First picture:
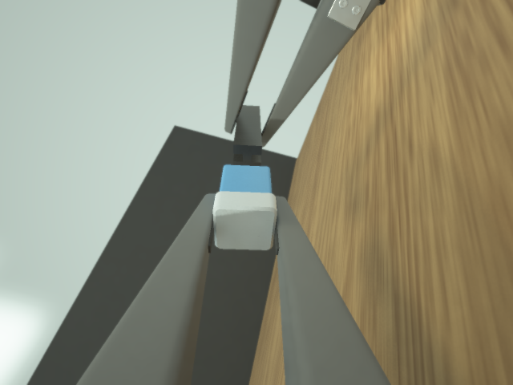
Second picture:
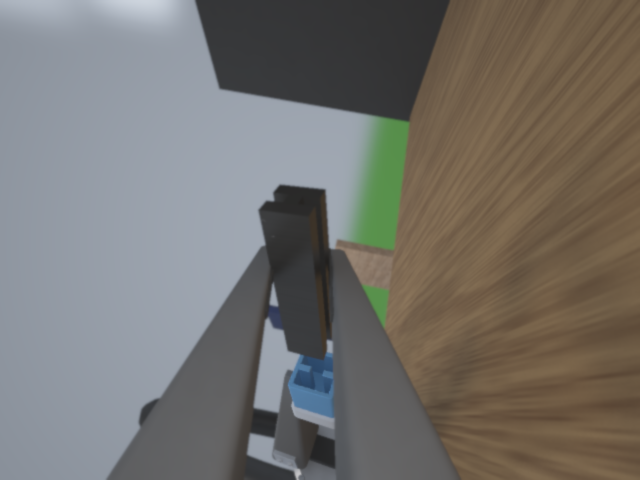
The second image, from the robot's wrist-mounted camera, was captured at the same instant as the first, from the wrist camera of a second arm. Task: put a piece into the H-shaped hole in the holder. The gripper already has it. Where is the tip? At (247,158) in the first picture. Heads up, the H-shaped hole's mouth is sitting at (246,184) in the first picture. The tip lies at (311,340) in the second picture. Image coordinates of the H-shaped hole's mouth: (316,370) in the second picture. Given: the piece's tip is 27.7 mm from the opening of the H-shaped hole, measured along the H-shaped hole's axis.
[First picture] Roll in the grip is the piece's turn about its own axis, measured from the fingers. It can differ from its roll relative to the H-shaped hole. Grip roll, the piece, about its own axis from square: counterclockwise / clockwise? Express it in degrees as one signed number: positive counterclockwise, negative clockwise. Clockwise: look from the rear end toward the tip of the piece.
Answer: -19
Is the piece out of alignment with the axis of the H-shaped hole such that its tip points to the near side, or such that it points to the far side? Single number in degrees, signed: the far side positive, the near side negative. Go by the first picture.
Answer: -3
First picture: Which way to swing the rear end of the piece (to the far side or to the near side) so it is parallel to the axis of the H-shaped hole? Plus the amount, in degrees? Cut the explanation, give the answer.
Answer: 3° to the near side
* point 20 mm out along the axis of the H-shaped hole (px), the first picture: (246,164)
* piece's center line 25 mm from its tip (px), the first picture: (247,141)
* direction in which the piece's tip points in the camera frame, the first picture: [0.01, 0.57, -0.82]
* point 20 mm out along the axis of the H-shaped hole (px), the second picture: (313,350)
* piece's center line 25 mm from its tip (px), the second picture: (307,304)
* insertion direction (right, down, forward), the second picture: [0.08, 0.75, 0.65]
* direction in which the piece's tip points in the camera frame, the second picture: [0.07, 0.79, 0.61]
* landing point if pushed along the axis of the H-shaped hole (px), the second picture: (317,369)
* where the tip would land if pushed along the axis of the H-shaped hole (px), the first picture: (246,184)
